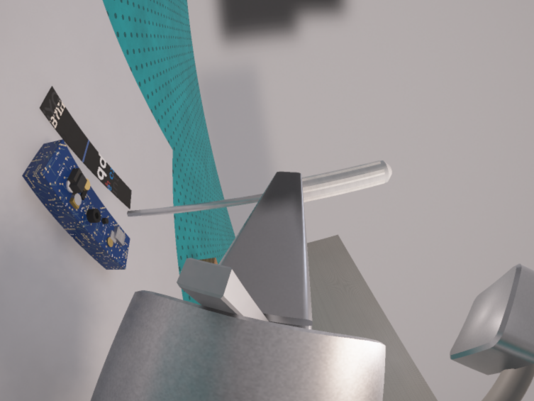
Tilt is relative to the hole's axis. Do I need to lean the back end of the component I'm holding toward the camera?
No.
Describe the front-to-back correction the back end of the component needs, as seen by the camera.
Leaning away from the camera
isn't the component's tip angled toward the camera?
no
